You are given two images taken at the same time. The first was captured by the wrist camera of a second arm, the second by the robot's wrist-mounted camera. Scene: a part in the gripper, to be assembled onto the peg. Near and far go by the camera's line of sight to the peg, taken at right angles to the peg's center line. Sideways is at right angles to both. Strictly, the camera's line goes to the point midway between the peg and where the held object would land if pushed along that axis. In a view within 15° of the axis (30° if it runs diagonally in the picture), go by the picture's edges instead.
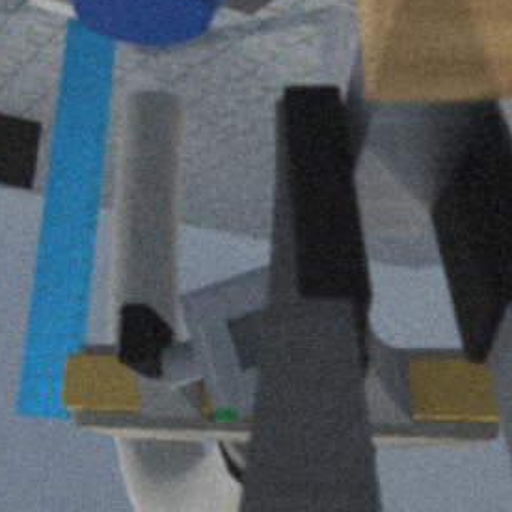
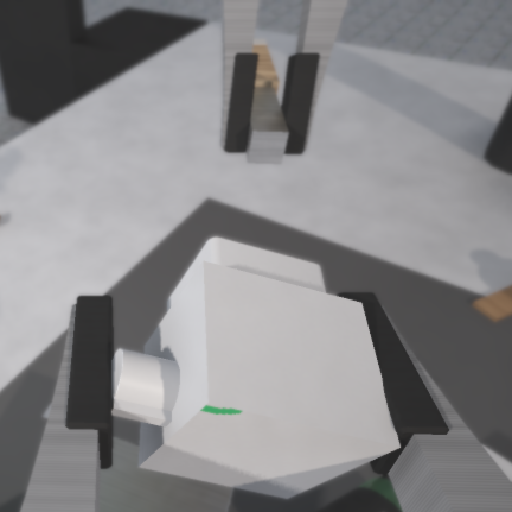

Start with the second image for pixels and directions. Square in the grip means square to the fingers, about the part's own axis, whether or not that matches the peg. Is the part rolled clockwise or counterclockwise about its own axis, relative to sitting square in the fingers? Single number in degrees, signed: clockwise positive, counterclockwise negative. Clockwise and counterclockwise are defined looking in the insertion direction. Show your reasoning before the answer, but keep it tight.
Across its leading end, its midline runs from [186, 271] to [290, 298]
Square in the fingers, that would run from [181, 282] to [297, 287]
So it's rolled about 18° clockwise
Final answer: 18
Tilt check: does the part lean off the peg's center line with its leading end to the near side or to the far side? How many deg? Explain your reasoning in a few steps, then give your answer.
Leading end at [238, 285]
30 mm back along its center line: [253, 446]
If it were straight, that would be at [251, 422]
The difference has a component of 27.7 px to the far side
At about 4.39 px/mm, that's 27.7 / 4.39 = 6.3 mm
Its tail end leans asin(6.3 / 30) = 12° that way, so its leading end points to the near side
Final answer: 12° to the near side
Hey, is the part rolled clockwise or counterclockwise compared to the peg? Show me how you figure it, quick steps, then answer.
Across its leading end, its midline runs from [186, 271] to [290, 298]
Matched to the peg, that would run from [181, 282] to [297, 287]
So it's rolled about 18° clockwise
Final answer: clockwise
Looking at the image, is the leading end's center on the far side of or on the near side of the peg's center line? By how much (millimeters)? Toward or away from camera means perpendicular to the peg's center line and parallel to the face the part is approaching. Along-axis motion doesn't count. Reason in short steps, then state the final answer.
The second image: leading end at [238, 285], peg at [267, 148]
The first image: leading end at [258, 337], peg at [370, 197]
Let g be the gap along the axis, d the offset away from the second image's camera, and s the offset to the right in the second image
s ≈ -10.3 mm
In the second image it looks 21.8 mm out along the axis: 0.43 g + 0.9 d + 0.07 s = 21.8
In the first image it looks 32.6 mm out along the axis: 0.39 g - 0.91 d - 0.13 s = 32.6
Solving: g = 65.5 mm, d = -6.3 mm
Final answer: 6.3 mm to the near side
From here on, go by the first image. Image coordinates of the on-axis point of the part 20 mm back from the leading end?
[259, 337]
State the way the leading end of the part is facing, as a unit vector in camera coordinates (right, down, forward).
[-0.12, -0.30, -0.95]
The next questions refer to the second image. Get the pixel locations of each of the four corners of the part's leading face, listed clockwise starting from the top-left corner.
[211, 233], [324, 264], [261, 327], [164, 302]
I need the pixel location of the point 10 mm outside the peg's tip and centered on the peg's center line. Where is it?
[271, 164]
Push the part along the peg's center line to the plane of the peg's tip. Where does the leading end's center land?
[225, 136]
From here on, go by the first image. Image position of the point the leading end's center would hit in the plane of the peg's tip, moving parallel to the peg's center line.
[272, 221]
